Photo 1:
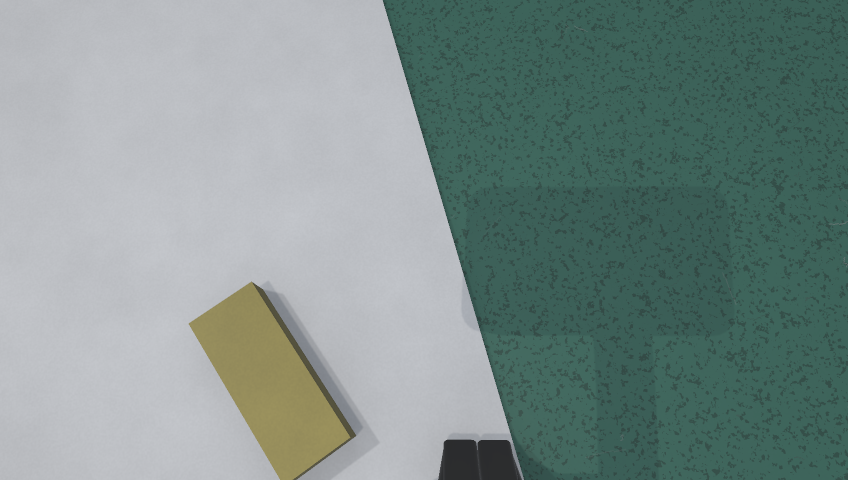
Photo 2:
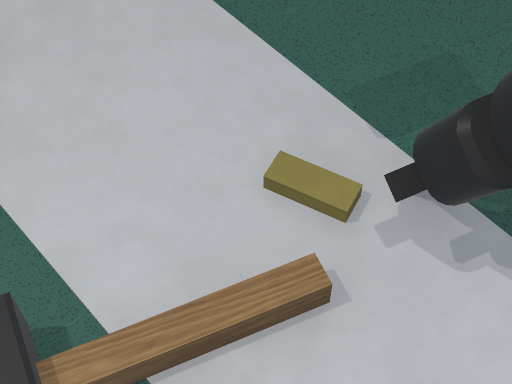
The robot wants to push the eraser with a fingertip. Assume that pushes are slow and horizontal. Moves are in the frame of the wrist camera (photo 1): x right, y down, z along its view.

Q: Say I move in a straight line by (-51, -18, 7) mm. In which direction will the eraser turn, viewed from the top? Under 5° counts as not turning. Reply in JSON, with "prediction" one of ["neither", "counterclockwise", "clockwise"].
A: {"prediction": "clockwise"}
